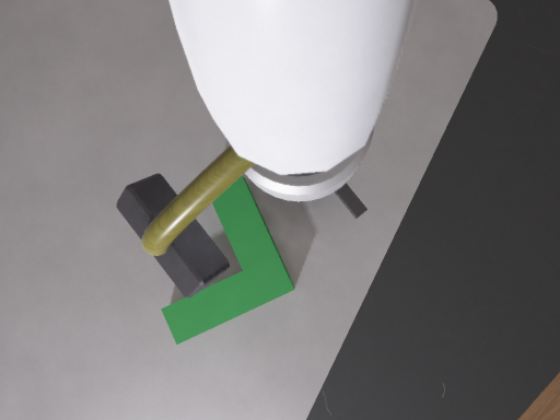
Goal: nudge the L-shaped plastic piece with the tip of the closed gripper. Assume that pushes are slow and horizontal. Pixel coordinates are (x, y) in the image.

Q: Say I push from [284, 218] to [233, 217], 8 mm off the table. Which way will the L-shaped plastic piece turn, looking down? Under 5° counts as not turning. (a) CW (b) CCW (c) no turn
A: b
